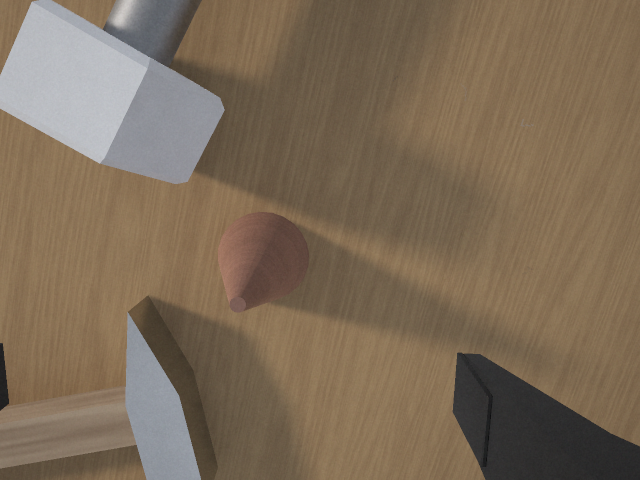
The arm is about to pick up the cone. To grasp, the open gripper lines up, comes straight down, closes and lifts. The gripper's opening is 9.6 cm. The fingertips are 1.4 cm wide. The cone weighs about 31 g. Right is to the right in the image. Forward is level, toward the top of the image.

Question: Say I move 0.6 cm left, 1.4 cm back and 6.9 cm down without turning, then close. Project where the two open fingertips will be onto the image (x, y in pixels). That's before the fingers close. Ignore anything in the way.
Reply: (119, 321) and (383, 326)

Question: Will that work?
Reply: No
